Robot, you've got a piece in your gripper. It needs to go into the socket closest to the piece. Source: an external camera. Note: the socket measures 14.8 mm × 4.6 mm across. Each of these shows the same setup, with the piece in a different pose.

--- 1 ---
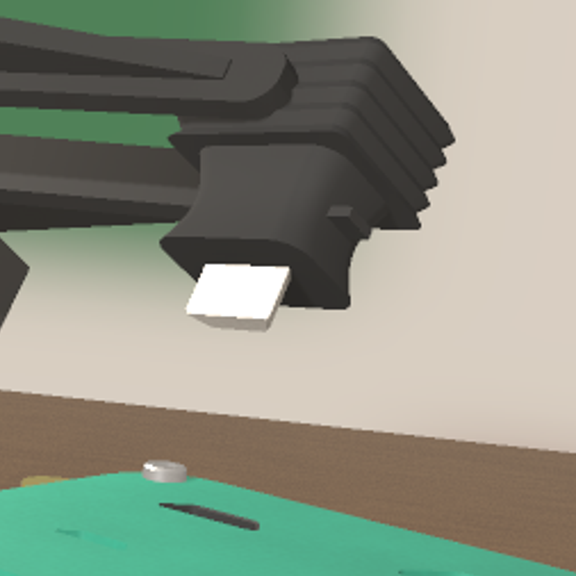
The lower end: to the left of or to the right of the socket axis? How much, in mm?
0 mm
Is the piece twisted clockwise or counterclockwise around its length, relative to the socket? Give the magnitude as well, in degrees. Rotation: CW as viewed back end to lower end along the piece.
7 degrees clockwise
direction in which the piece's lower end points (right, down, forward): [-0.39, 0.86, -0.34]
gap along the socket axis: 25 mm

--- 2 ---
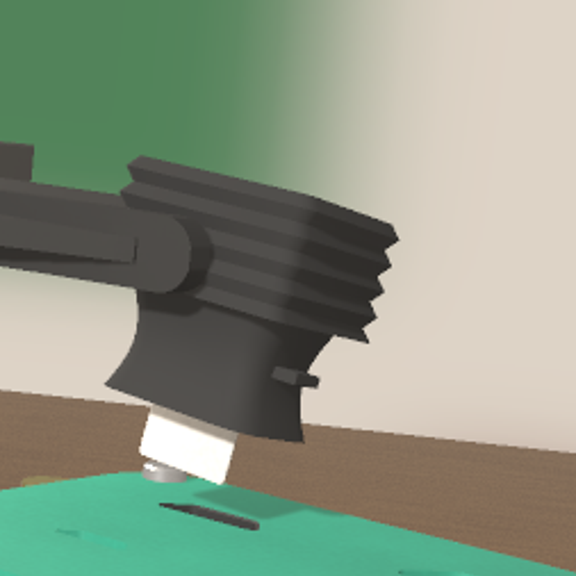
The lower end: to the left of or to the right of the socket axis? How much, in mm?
4 mm left
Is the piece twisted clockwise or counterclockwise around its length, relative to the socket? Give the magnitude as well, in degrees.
2 degrees clockwise
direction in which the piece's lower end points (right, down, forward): [-0.27, 0.96, 0.04]
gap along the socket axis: 6 mm

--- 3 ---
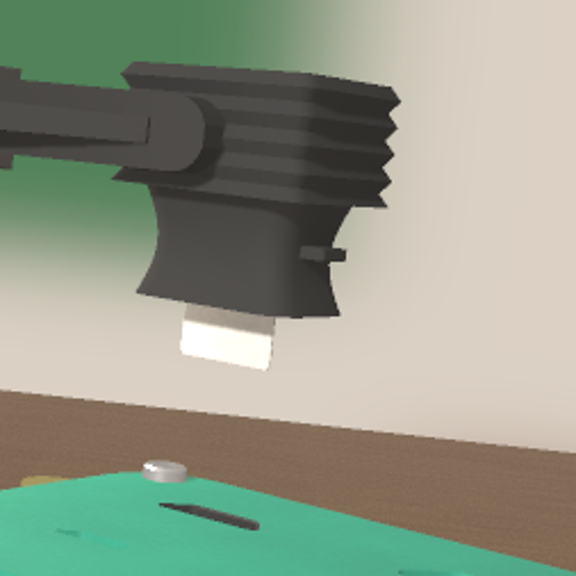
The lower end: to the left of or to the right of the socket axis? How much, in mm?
0 mm
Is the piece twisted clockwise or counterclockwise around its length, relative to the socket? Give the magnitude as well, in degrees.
0 degrees
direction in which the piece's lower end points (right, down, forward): [-0.10, 0.99, 0.10]
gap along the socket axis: 20 mm

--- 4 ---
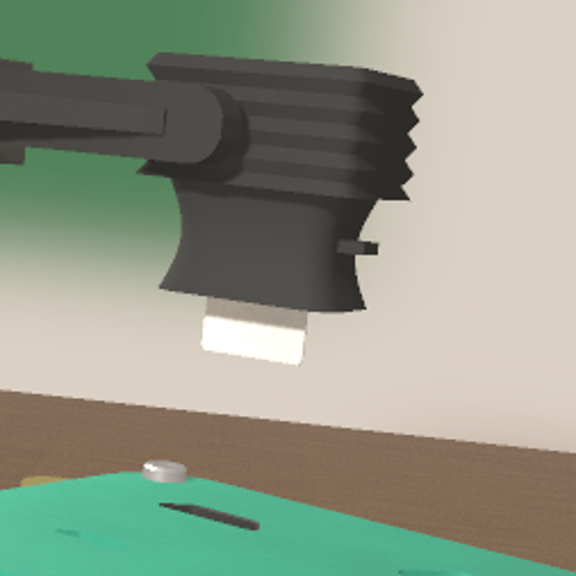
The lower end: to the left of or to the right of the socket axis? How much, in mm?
3 mm right
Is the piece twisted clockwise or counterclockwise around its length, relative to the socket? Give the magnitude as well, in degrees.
11 degrees counterclockwise
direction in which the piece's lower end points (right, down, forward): [-0.10, 0.99, 0.10]
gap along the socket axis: 21 mm
